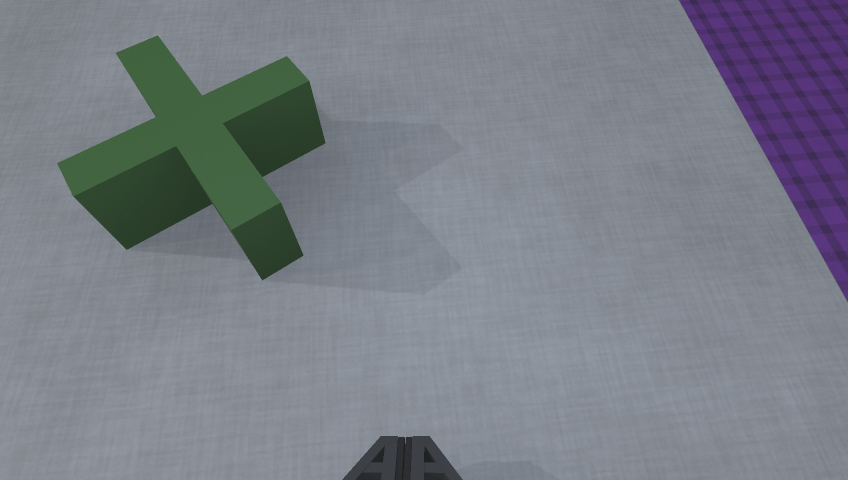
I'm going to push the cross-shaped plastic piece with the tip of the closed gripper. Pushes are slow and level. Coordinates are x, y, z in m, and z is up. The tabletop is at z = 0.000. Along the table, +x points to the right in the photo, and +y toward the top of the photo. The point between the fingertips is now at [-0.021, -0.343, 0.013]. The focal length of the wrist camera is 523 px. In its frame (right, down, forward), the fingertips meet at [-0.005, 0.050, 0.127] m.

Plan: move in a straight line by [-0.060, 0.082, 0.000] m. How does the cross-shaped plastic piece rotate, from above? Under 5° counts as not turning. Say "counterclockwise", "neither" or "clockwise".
neither

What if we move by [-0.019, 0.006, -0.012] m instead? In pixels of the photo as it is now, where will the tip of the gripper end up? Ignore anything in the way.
[336, 428]
